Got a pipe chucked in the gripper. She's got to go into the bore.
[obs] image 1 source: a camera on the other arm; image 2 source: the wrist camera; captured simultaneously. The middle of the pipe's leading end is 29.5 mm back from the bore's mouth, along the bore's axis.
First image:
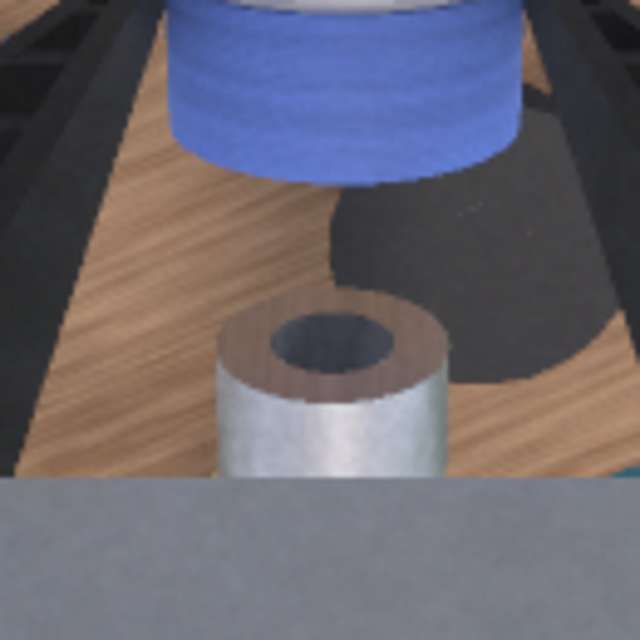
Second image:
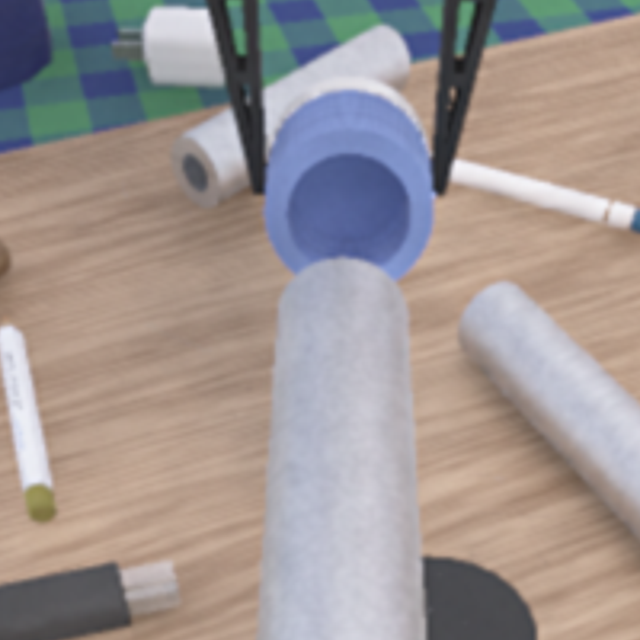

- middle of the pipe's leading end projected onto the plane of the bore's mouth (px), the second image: (342, 238)
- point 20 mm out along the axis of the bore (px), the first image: (344, 286)
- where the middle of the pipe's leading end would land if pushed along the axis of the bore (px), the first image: (332, 100)
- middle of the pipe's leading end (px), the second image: (342, 318)
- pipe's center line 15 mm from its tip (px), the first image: (332, 455)
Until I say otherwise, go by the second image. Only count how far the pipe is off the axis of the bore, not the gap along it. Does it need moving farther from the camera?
No.
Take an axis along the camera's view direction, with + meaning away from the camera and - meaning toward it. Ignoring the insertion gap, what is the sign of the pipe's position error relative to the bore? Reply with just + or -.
+
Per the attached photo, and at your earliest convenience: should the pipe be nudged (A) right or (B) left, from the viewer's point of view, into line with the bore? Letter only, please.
A
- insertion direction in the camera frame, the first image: [0.00, -0.96, -0.27]
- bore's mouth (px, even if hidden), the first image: (344, 116)
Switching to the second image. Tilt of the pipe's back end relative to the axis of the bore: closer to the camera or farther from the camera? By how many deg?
0°
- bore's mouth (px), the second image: (349, 217)
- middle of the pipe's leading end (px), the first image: (332, 341)
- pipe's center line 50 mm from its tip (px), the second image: (341, 489)
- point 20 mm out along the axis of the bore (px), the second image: (349, 270)
